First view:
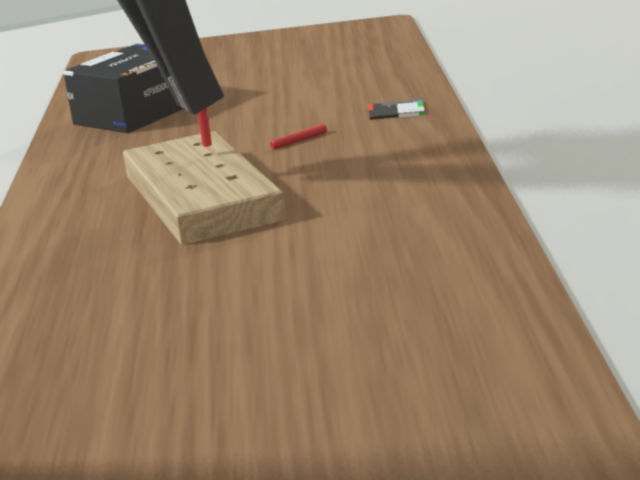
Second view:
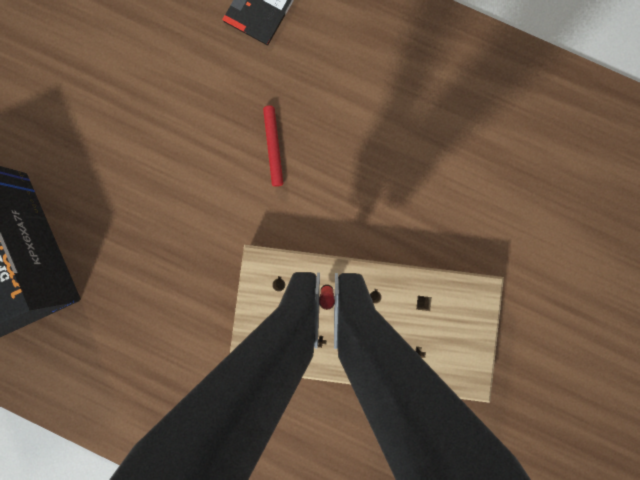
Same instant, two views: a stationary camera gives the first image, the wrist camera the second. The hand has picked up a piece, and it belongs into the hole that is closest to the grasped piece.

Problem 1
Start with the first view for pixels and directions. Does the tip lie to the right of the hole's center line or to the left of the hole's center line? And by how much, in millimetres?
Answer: 0.1 mm left
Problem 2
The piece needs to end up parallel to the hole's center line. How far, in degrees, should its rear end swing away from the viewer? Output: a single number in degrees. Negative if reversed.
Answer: 0.0
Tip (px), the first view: [207, 145]
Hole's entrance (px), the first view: [208, 154]
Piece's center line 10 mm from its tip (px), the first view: [204, 127]
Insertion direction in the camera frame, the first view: [0.10, 0.91, 0.39]
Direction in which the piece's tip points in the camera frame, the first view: [0.10, 0.91, 0.39]
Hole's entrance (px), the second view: [326, 291]
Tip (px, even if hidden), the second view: [327, 292]
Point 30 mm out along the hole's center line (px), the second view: [326, 298]
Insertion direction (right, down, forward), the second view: [0.02, 0.04, 1.00]
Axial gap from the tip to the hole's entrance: 5.1 mm
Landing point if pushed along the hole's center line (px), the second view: [327, 291]
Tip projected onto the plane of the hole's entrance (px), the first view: [208, 154]
